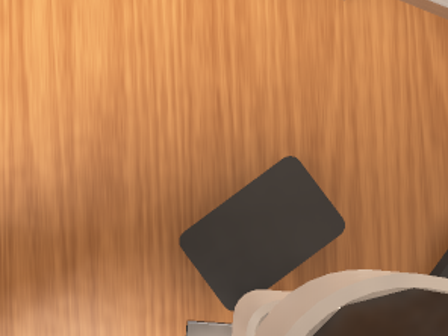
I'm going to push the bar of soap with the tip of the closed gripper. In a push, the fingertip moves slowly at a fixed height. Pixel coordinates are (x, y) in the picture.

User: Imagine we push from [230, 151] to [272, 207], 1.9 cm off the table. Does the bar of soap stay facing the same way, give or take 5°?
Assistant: No

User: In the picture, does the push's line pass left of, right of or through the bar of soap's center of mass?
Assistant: Right of it

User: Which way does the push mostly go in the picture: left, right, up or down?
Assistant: down
